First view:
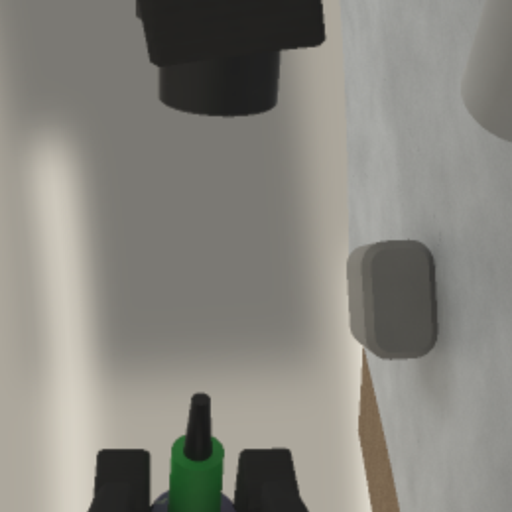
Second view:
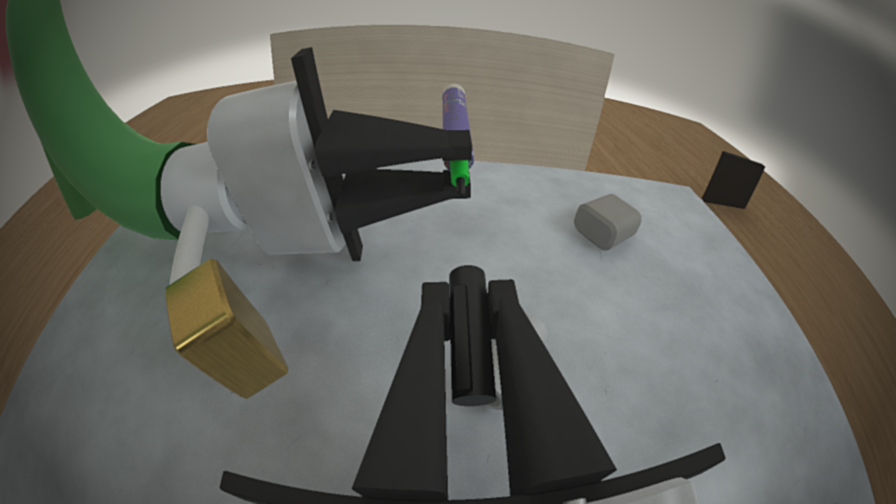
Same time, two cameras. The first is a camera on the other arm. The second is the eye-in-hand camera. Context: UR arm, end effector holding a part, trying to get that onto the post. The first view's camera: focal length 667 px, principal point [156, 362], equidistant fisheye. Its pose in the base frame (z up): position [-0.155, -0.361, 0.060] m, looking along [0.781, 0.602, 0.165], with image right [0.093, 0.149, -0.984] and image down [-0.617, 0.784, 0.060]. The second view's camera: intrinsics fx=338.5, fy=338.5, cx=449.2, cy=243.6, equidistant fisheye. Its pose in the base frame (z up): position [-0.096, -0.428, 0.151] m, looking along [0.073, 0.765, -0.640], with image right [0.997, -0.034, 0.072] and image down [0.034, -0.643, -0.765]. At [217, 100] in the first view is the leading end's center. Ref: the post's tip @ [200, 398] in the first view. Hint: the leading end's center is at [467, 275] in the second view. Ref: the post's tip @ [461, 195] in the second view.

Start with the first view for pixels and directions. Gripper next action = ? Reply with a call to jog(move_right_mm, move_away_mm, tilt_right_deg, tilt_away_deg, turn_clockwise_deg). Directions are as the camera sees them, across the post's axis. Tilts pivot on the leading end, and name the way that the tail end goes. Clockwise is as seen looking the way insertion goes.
jog(-0.3, 0.0, 0, 0, 0)
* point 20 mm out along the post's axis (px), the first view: [206, 284]
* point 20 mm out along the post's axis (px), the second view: [463, 226]
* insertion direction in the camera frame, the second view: [-0.02, -0.75, 0.66]
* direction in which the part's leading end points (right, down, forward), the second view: [-0.02, -0.75, 0.66]
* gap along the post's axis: 45 mm
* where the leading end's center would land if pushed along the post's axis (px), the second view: [461, 196]
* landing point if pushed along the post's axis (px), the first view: [203, 398]

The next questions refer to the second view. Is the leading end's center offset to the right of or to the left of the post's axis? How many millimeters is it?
0 mm
